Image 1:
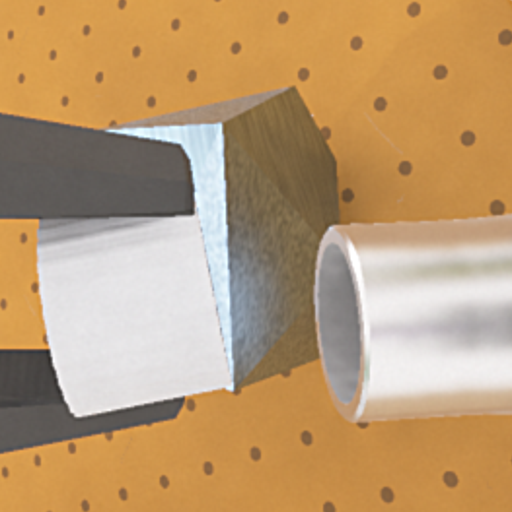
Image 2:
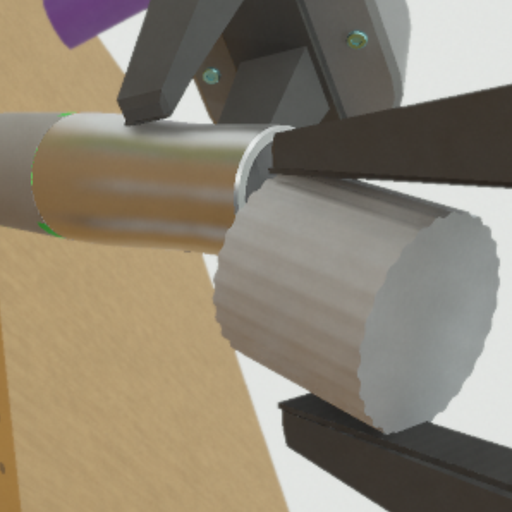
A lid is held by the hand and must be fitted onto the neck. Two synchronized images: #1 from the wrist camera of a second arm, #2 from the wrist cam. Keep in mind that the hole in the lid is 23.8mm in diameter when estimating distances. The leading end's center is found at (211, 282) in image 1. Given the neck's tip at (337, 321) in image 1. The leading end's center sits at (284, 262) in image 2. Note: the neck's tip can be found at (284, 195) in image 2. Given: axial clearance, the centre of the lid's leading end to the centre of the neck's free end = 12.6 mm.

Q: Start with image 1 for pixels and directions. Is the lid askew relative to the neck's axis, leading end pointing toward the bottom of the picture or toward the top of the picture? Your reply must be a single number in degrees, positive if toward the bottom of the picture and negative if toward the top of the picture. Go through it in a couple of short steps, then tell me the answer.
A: Leading end at (211, 282)
20 mm back along its center line: (68, 311)
If it were straight, that would be at (64, 289)
The difference has a component of 21.6 px toward the bottom of the picture
At about 7.5 px/mm, that's 21.6 / 7.5 = 2.9 mm
Its rear end leans asin(2.9 / 20) = 8° that way, so its leading end points toward the top of the picture
So: -8
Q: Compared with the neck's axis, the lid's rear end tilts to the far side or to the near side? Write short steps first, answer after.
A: If it were straight, the lid would be seen about 83° from end-on
It's seen about 91° from end-on
Its rear end leans 91 - 83 = 8° to the far side, so its leading end points to the near side
So: Far side
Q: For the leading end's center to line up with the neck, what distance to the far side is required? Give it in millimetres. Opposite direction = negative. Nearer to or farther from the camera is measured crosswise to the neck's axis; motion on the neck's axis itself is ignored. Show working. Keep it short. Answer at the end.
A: Image 1: leading end at (211, 282), neck at (337, 321)
Image 2: leading end at (284, 262), neck at (284, 195)
Let g be the gap along the axis, d the offset away from image 1's camera, and s the offset downward in image 1
s ≈ -5.7 mm
In image 1 it looks 16.5 mm out along the axis: 0.97 g + 0.25 d + 0.01 s = 16.5
In image 2 it looks 9.3 mm across the axis (down is positive): 0.75 d + 0.66 s = 9.3
Solving: g = 12.6 mm, d = 17.4 mm
So: -17.4
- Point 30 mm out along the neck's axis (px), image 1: (83, 335)
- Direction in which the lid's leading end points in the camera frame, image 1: [0.98, -0.20, 0.01]
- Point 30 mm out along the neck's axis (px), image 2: (481, 214)
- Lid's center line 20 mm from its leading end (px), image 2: (426, 322)
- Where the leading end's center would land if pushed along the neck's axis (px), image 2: (213, 250)
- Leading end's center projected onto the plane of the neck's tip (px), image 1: (301, 278)
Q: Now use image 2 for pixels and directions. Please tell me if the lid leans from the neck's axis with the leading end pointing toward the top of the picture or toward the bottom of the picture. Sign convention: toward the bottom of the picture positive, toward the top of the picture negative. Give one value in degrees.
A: -11
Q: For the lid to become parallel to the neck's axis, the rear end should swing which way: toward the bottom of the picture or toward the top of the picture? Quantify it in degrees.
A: Up, 11°
